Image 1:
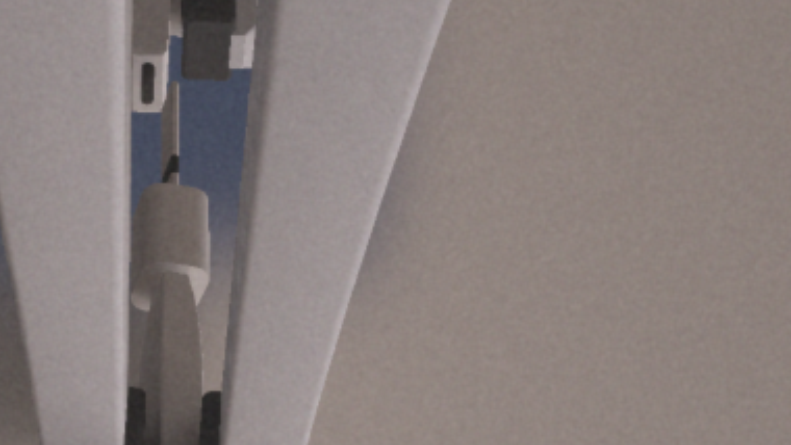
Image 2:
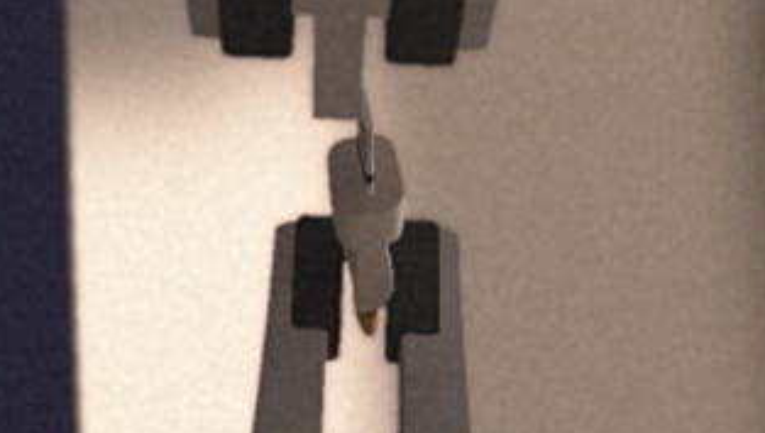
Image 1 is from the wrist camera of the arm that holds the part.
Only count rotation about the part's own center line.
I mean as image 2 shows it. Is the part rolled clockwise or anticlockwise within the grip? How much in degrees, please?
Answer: Anticlockwise, 13.7°
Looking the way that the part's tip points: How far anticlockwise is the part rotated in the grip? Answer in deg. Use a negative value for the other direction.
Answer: -13.7
